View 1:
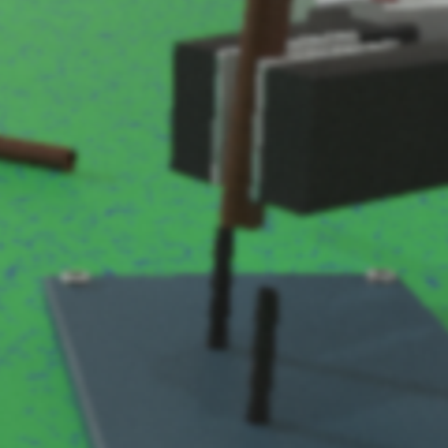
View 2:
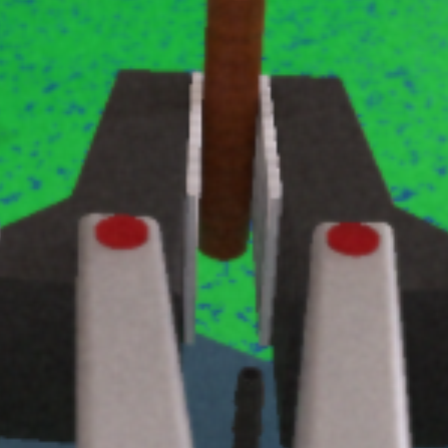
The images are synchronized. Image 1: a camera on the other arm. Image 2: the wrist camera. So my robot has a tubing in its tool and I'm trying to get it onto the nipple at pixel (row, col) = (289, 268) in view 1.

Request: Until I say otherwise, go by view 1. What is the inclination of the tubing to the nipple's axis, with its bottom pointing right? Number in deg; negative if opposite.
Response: -3
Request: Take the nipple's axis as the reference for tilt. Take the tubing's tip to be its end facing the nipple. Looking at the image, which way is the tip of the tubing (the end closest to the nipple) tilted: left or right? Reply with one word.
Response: left
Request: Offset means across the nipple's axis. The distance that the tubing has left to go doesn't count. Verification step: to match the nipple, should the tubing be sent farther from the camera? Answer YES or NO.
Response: YES
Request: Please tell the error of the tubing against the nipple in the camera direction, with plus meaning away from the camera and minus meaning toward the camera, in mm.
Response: -10.3 mm
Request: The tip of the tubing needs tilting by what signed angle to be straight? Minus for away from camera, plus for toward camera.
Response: -4°
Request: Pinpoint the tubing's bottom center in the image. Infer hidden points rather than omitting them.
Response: x=241, y=225
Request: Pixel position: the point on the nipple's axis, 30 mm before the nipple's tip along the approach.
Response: x=282, y=88
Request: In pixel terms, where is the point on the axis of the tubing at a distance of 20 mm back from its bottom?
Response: x=259, y=82
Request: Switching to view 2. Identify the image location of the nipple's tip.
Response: x=251, y=374
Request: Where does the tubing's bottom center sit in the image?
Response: x=222, y=245
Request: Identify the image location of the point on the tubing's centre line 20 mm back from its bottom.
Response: x=229, y=116
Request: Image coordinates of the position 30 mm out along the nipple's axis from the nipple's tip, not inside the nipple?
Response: x=264, y=174
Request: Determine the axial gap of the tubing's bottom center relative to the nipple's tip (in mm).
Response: 12.7 mm
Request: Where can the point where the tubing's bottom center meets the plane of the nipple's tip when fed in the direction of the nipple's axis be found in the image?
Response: x=219, y=321
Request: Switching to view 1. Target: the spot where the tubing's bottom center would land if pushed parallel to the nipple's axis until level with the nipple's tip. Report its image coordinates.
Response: x=235, y=311
